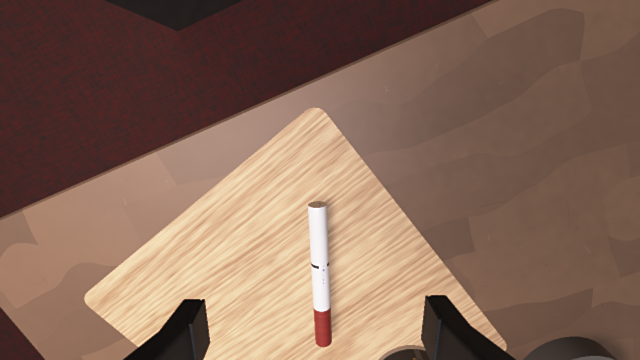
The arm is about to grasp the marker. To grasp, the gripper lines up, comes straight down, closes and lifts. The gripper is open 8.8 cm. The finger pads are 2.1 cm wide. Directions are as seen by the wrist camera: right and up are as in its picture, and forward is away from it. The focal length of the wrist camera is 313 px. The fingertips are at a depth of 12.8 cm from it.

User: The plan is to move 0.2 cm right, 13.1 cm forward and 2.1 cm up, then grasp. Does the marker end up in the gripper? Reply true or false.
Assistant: false

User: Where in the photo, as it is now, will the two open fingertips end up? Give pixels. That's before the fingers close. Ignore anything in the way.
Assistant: (266, 223) and (373, 222)

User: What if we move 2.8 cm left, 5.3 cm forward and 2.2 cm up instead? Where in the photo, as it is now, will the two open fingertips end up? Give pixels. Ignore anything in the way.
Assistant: (192, 240) and (344, 239)

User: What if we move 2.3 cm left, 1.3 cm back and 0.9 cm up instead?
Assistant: (132, 312) and (372, 308)

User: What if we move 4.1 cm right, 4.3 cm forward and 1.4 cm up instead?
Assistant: (311, 258) and (471, 256)

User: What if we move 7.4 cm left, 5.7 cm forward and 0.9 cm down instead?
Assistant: (117, 292) and (267, 290)
